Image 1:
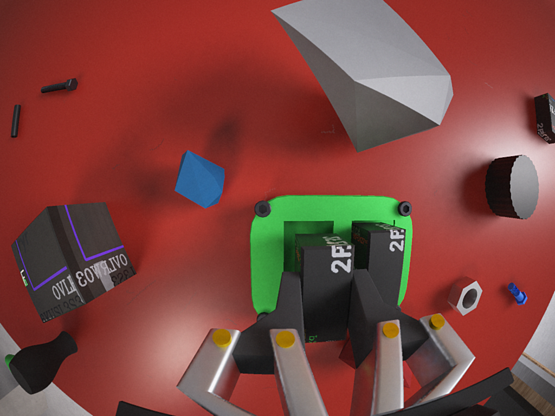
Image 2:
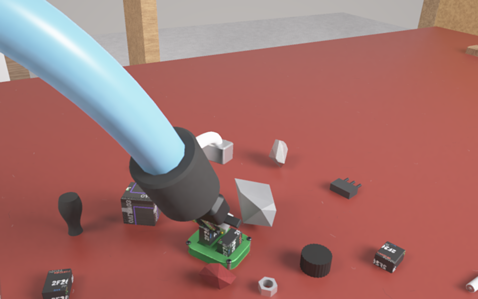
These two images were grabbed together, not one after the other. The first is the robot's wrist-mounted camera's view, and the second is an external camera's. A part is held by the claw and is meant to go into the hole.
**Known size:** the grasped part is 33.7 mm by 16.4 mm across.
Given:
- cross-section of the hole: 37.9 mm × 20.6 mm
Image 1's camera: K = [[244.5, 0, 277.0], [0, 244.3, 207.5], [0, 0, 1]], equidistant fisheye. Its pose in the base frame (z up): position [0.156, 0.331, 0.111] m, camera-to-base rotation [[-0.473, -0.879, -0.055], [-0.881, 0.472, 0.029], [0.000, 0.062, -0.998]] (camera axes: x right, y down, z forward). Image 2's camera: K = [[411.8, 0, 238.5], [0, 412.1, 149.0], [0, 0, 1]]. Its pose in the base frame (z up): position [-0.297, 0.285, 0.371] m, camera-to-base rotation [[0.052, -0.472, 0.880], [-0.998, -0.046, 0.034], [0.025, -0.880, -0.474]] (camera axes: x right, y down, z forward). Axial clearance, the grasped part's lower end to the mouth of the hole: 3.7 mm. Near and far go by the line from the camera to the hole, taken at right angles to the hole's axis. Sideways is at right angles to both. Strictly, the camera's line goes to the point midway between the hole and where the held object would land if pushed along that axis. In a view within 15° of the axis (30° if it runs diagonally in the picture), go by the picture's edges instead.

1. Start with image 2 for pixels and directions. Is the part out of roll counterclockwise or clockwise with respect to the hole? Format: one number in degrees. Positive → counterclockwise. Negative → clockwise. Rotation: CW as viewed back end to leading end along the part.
0
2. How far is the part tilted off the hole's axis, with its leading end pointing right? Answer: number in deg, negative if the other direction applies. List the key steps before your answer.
Leading end at x=211, y=236
10 mm back along its center line: x=211, y=230
If it were straight, that would be at x=211, y=230
The difference has a component of 0.1 px right
At about 0.78 px/mm, that's 0.1 / 0.78 = 0.1 mm
Its back end leans asin(0.1 / 10) = 1° that way, so its leading end points left
=> -1
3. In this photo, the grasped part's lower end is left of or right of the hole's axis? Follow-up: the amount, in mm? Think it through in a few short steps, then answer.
Leading end at x=211, y=236, hole at x=211, y=237
Gap along the axis ≈ 3.7 mm
Pushed straight in, it lands at x=211, y=239
Its miss has a component of 0.3 px right
Scale that way ≈ 0.77 px/mm
Offset = 0.3 / 0.77 = 0.4 mm
=> Right, 0.4 mm
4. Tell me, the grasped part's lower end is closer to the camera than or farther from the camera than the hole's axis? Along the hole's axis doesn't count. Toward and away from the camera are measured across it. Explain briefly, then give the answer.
Image 2: leading end at x=211, y=236, hole at x=211, y=237
Image 1: leading end at x=314, y=273, hole at x=308, y=265
Let g be the gap along the axis, d the offset away from image 2's camera, and s the offset to the right in image 2
s ≈ 0.4 mm
In image 2 it looks 0.7 mm out along the axis: 0.76 g + 0.65 d = 0.7
In image 1 it looks 4.1 mm out along the axis: 0.32 g - 0.93 d - 0.19 s = 4.1
Solving: g = 3.7 mm, d = -3.2 mm
=> Closer
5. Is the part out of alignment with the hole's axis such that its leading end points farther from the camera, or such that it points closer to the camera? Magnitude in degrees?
0°
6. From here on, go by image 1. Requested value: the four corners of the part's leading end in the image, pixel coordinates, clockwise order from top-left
x=297, y=235, x=333, y=235, x=329, y=307, x=295, y=309
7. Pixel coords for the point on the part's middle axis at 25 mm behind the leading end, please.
x=326, y=298
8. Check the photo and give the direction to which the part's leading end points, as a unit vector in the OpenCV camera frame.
[0.00, -0.05, 1.00]
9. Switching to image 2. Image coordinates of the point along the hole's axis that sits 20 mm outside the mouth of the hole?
x=211, y=225
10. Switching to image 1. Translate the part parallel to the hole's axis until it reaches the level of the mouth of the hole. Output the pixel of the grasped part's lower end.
x=313, y=271
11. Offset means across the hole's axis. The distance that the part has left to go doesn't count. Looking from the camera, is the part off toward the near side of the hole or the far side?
Far side
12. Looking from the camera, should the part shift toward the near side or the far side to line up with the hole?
Near side
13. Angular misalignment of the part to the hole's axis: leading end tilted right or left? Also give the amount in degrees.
0°
